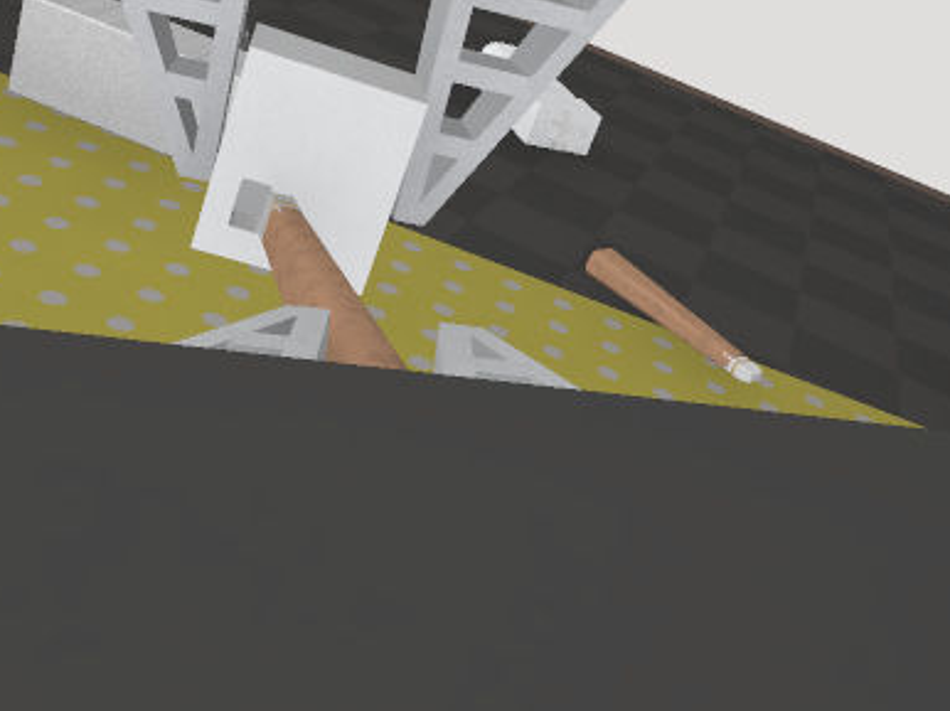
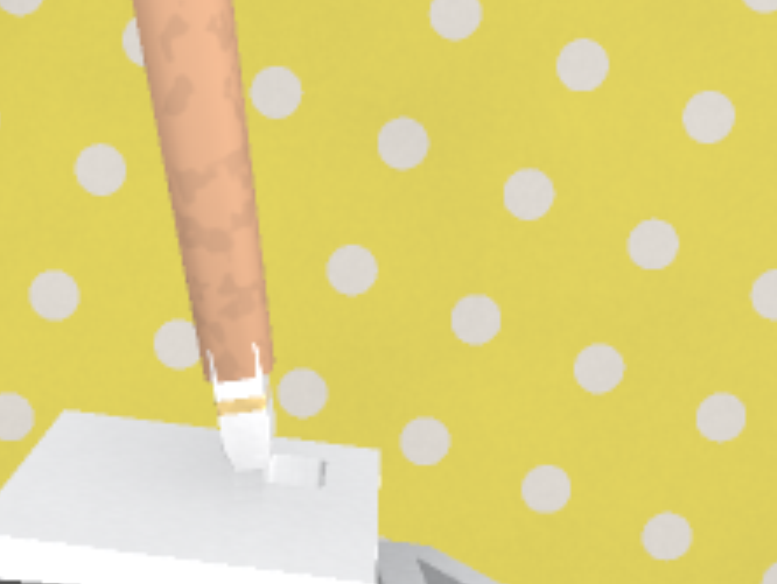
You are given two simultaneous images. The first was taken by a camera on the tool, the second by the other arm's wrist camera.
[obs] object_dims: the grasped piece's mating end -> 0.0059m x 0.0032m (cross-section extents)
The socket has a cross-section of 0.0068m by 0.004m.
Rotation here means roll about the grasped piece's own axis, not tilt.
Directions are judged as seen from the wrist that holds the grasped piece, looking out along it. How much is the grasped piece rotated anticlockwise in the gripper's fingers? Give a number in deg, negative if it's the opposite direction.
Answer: -12
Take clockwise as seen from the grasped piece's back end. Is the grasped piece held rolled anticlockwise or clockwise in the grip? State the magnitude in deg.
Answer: 12° clockwise
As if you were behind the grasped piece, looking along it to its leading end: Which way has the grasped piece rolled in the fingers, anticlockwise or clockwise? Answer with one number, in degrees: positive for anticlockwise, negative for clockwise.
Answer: -12
